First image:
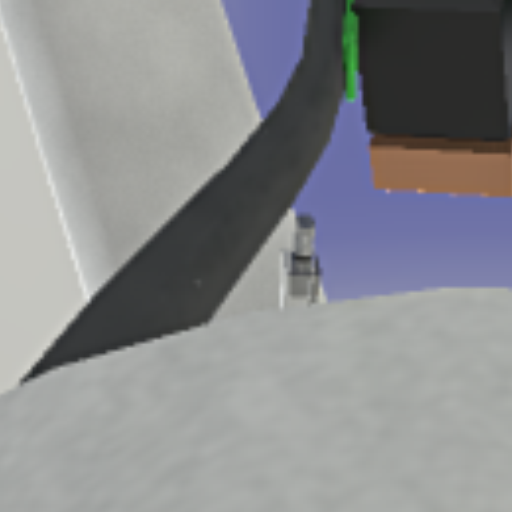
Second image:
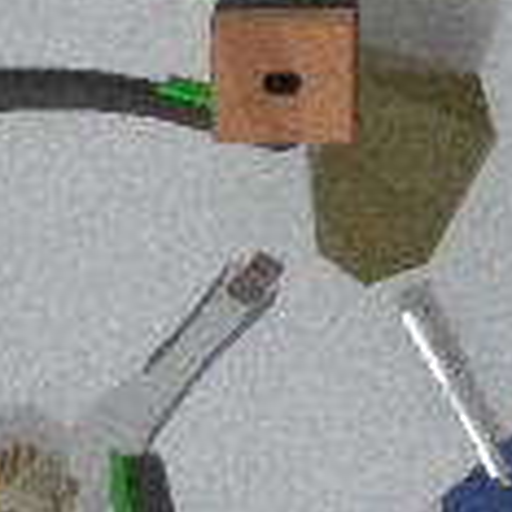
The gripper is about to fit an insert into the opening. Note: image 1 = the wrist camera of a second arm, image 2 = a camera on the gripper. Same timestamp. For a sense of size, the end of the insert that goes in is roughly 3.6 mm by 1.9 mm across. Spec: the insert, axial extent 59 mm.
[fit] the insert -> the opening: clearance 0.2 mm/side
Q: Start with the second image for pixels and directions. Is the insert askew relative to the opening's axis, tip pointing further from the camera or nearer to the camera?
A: nearer
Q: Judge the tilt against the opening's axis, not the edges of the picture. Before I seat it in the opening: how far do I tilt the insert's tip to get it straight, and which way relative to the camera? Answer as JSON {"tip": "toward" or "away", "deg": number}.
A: {"tip": "away", "deg": 11}
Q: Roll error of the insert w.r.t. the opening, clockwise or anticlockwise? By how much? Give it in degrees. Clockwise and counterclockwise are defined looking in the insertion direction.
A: Unclear from this view: somewhere between 27° clockwise and 5° anticlockwise. I'd look again from closer, or from another side.
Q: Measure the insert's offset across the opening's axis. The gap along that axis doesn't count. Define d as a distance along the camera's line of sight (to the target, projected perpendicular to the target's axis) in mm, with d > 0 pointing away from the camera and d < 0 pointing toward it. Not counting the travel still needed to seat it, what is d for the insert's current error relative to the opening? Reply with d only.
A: 16.9
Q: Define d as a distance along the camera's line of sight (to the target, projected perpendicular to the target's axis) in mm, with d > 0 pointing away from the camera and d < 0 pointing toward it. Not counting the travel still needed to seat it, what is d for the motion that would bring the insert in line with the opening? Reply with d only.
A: -16.9
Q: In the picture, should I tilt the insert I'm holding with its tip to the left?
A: Yes
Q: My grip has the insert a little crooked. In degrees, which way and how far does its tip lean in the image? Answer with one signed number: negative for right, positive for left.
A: -18°
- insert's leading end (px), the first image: [305, 221]
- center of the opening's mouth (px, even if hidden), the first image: [458, 142]
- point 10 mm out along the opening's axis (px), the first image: [465, 218]
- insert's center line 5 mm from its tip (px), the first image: [301, 265]
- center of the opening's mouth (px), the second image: [281, 83]
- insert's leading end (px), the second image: [269, 262]
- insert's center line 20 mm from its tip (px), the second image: [191, 350]
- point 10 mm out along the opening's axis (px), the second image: [276, 108]
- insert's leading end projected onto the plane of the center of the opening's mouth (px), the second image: [275, 228]
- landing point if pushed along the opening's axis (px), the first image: [293, 139]
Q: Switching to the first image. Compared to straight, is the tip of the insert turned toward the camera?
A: No
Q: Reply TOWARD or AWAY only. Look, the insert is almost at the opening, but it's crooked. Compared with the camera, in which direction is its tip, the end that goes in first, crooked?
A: AWAY
